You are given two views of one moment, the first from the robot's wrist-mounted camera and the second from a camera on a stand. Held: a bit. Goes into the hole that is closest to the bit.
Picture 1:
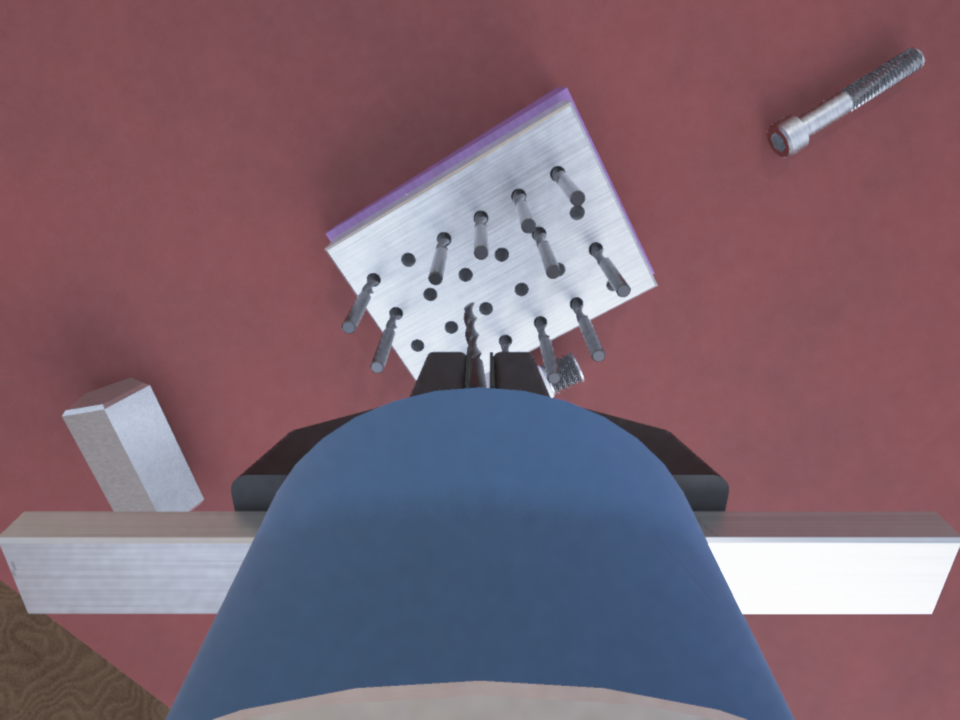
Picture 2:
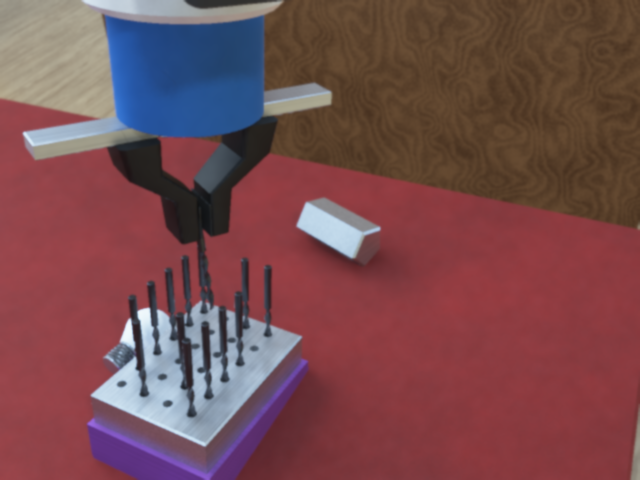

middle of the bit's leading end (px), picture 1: [469, 306]
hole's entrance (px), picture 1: [465, 274]
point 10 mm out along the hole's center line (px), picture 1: [464, 285]
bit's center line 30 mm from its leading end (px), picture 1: [475, 367]
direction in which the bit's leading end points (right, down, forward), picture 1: [-0.06, -0.51, 0.86]
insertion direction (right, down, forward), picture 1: [0.00, -0.42, 0.91]
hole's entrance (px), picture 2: [217, 354]
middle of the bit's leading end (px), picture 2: [211, 307]
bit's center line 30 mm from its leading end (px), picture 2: [201, 247]
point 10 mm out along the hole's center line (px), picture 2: [216, 337]
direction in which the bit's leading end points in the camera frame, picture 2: [0.07, 0.89, 0.45]
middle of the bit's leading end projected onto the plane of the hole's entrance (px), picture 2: [214, 355]
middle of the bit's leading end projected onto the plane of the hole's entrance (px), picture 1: [470, 276]
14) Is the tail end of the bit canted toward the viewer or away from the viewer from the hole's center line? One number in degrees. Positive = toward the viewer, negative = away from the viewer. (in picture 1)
-6
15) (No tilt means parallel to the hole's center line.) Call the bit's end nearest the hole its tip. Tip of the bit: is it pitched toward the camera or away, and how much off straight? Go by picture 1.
Toward, 6°
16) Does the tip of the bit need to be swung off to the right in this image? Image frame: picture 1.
Yes.
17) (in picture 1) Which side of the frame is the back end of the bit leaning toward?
Right
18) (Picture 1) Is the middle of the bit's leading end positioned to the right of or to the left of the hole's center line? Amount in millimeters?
right, 1.5 mm
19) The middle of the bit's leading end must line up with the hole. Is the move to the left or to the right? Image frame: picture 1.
left
